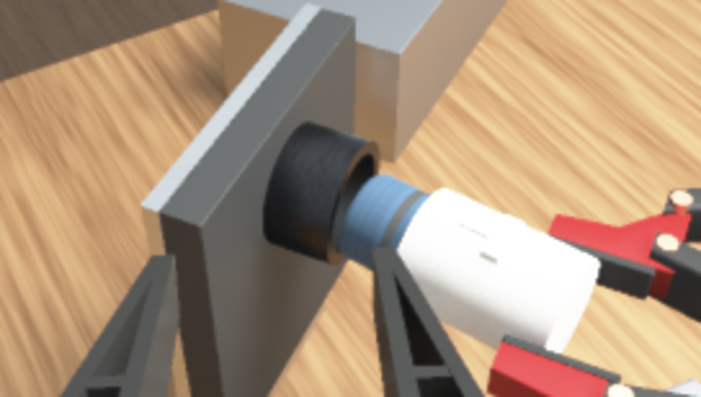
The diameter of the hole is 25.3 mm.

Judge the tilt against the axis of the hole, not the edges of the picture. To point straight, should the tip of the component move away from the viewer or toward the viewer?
toward

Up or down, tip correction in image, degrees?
Down 8°

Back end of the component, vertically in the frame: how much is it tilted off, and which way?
8°, down

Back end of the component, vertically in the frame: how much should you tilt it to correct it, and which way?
8°, up

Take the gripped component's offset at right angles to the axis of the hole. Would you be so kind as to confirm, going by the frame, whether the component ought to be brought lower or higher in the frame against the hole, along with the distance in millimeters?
Higher, 1.8 mm
